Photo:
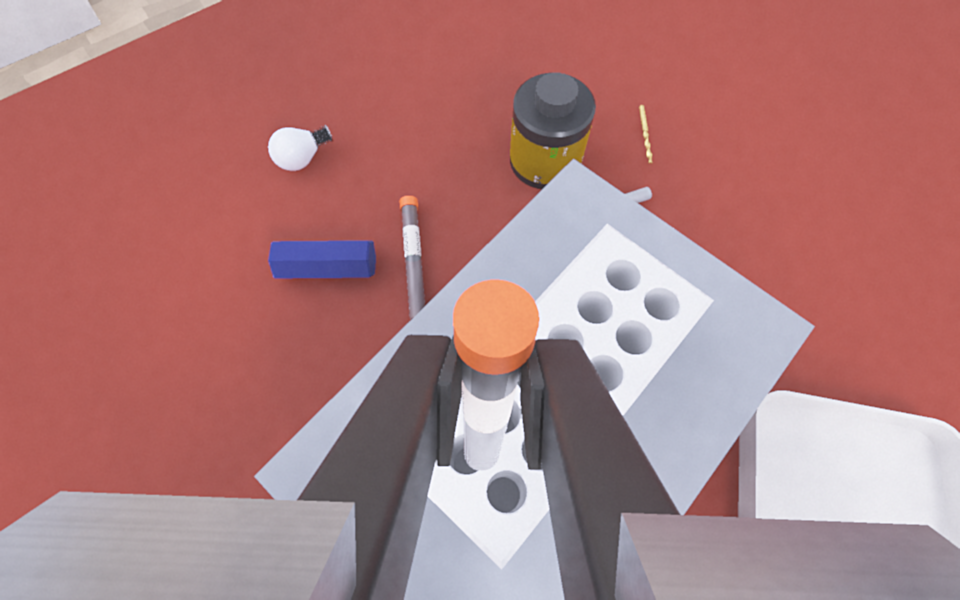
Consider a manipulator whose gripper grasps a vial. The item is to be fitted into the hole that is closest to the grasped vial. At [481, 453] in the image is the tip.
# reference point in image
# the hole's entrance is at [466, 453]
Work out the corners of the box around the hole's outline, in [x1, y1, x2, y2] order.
[446, 433, 486, 474]
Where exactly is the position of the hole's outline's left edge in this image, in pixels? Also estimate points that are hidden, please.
[446, 453]
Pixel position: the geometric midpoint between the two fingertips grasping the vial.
[491, 366]
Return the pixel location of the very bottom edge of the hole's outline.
[466, 474]
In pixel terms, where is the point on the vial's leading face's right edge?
[497, 453]
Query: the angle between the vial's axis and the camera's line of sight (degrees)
12.2
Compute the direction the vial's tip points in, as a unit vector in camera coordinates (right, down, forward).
[-0.03, 0.48, 0.88]
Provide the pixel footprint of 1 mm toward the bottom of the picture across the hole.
2.9
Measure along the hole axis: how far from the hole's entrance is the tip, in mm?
Unclear from nearly end-on: about 3 to 23 mm. A side view would settle it.
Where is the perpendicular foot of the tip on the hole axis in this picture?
[464, 447]
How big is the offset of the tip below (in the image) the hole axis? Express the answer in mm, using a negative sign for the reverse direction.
+2
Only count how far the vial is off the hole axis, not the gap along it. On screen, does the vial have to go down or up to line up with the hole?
Up
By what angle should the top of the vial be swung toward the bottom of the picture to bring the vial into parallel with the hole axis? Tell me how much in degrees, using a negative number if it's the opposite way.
+6.5
